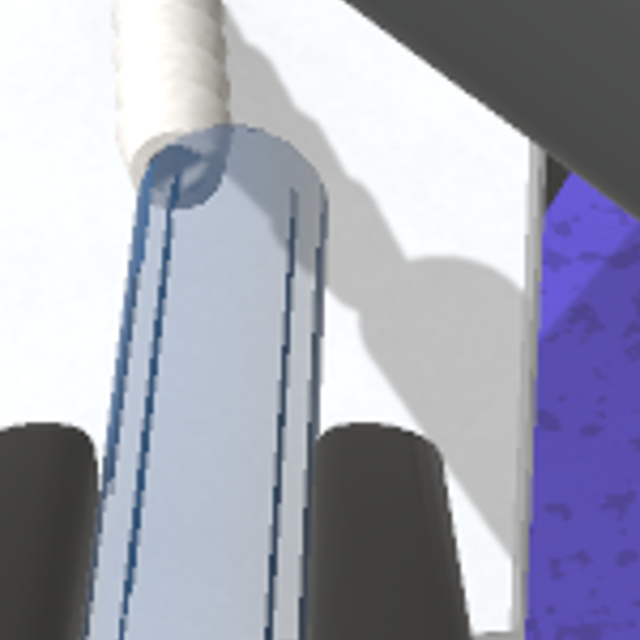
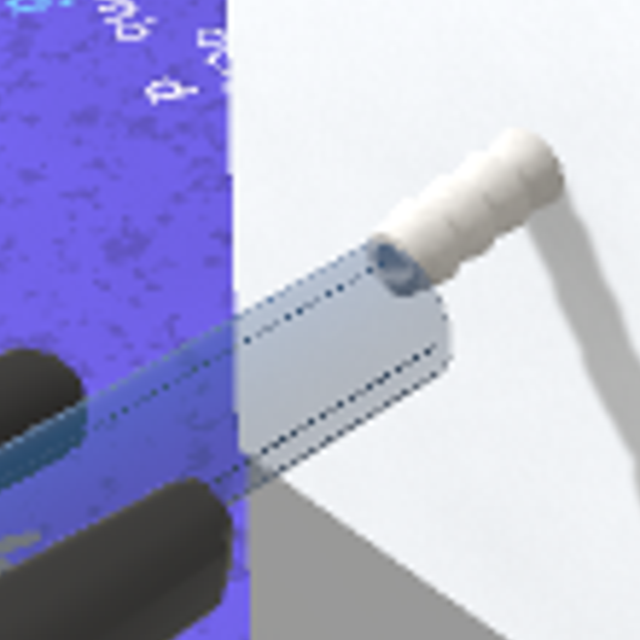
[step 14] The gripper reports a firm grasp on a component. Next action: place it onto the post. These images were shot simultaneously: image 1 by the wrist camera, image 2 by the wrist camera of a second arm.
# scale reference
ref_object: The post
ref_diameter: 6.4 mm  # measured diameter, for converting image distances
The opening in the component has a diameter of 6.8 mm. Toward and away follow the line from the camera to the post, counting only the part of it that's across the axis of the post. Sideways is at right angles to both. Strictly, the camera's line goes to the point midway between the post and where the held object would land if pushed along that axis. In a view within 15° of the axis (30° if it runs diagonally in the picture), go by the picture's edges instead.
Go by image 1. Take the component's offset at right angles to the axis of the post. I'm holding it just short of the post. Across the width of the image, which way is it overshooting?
To the right.
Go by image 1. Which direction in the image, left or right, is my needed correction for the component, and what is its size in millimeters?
Left, 3 mm
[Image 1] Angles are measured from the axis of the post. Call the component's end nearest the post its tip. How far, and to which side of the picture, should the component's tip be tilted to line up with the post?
5.2° to the left
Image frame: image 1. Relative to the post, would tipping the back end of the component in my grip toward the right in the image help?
Yes
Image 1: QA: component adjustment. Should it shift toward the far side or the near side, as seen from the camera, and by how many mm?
Near side, 1 mm
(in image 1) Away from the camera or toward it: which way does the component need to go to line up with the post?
toward
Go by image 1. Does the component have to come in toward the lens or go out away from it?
in
